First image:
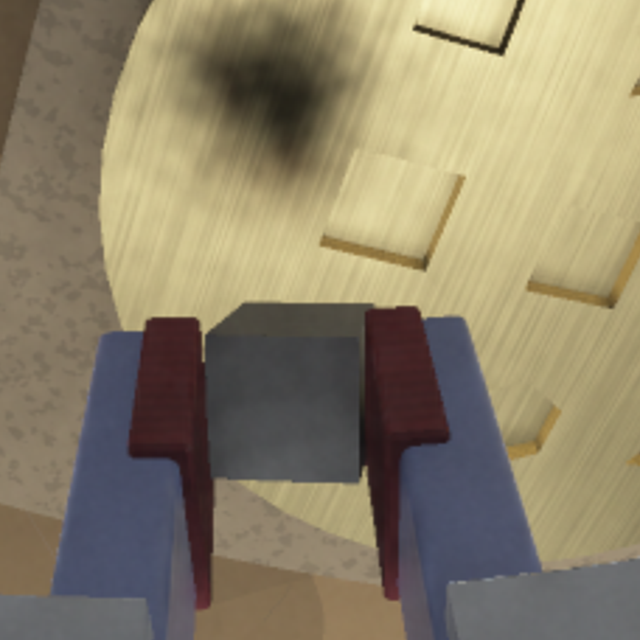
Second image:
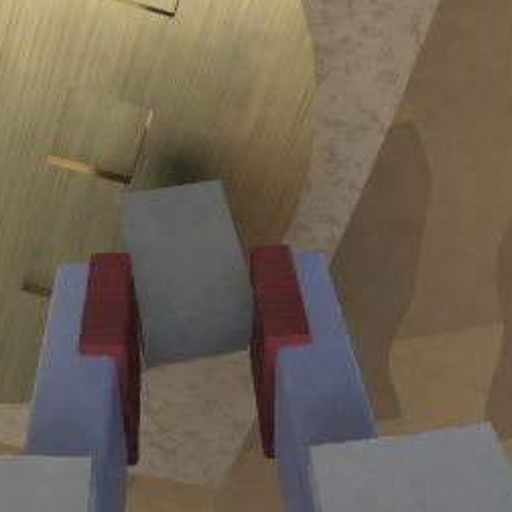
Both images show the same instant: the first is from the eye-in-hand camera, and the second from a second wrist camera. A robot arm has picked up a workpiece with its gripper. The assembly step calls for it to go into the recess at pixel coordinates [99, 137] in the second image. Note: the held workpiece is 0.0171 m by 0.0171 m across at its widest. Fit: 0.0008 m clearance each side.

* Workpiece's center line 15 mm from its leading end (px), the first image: [293, 392]

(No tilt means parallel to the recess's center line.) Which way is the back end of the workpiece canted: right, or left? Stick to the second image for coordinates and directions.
It's canted right.

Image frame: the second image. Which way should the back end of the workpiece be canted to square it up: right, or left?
It should be canted left.
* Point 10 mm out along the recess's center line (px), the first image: [399, 243]
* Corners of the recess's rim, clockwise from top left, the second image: [68, 86], [153, 111], [129, 185], [47, 162]

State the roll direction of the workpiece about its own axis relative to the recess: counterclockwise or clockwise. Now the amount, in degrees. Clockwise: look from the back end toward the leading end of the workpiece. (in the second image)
20° counterclockwise
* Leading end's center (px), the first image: [309, 365]
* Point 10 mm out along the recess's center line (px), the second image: [95, 157]
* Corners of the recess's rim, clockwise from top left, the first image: [355, 147], [466, 176], [425, 271], [318, 245]
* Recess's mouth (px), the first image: [392, 211]
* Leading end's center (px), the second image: [169, 216]

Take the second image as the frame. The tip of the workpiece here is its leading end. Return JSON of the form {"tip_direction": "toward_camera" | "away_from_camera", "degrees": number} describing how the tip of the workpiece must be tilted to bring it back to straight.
{"tip_direction": "away_from_camera", "degrees": 24}

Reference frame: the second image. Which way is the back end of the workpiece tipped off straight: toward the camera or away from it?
The back end is tipped away from the camera.
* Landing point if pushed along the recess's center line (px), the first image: [299, 224]

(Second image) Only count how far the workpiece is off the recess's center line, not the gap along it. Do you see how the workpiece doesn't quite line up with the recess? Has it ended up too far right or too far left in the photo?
It's ended up too far right.

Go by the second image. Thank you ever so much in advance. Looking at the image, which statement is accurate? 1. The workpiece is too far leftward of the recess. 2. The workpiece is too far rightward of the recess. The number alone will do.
2

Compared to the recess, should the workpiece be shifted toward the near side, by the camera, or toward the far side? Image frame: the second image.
Toward the far side, 3.5 mm.

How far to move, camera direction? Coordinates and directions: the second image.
3.5 mm away from the camera.
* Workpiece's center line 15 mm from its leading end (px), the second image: [187, 290]
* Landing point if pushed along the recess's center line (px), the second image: [167, 128]

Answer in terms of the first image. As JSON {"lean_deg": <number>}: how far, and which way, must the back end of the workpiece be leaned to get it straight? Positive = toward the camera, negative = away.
{"lean_deg": -26}

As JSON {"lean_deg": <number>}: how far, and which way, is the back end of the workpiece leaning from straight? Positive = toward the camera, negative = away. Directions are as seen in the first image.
{"lean_deg": 26}
